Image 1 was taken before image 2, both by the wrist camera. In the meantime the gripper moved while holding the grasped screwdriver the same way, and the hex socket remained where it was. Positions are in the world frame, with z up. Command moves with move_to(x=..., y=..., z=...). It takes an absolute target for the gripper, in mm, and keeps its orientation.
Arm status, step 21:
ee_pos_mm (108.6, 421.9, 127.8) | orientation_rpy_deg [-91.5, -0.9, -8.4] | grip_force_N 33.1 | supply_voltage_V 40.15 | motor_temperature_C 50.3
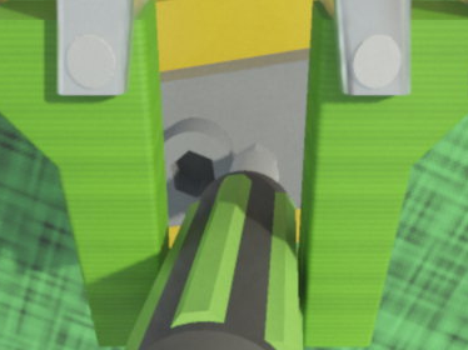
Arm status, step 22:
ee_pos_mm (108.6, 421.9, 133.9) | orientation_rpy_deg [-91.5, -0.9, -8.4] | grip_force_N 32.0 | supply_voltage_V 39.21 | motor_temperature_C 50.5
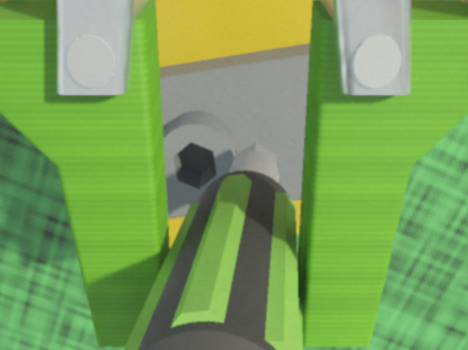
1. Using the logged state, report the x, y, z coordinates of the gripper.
(108.6, 421.9, 133.9)

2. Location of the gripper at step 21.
(108.6, 421.9, 127.8)

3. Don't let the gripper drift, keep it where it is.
move_to(x=108.6, y=421.9, z=133.9)

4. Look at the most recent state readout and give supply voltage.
39.21 V
